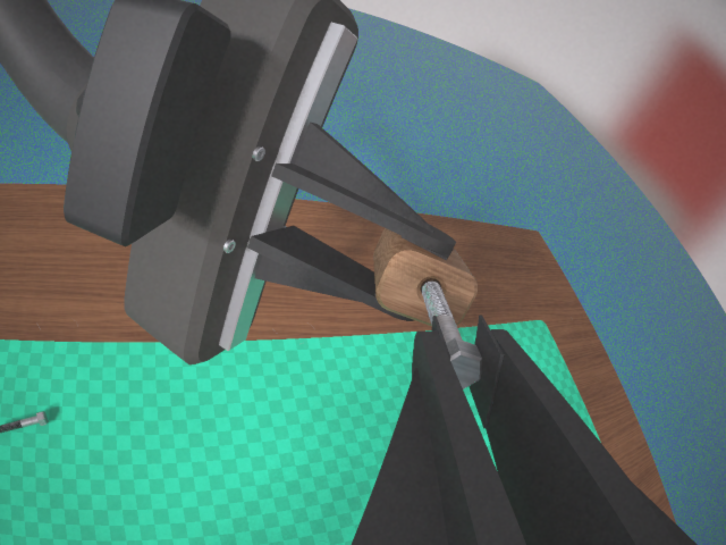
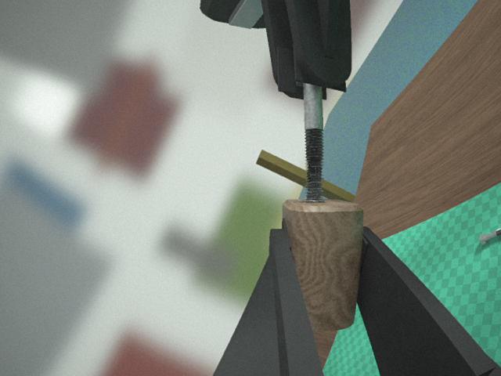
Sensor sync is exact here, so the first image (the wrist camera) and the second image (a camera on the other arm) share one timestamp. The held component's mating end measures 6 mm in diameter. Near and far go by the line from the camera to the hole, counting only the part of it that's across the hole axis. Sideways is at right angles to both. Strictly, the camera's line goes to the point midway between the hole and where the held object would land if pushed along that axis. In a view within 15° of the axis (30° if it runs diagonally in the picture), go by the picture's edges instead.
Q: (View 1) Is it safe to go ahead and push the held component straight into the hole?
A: Yes. It's lined up and straight, so slide it straight in.
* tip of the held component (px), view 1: (431, 289)
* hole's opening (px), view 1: (431, 290)
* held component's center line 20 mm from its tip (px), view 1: (442, 322)
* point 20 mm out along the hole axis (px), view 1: (443, 322)
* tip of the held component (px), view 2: (314, 201)
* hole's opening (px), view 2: (314, 201)
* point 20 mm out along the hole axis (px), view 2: (313, 135)
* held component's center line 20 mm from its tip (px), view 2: (314, 135)
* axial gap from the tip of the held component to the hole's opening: 0.2 mm
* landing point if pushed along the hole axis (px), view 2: (314, 201)
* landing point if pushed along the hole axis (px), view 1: (431, 289)
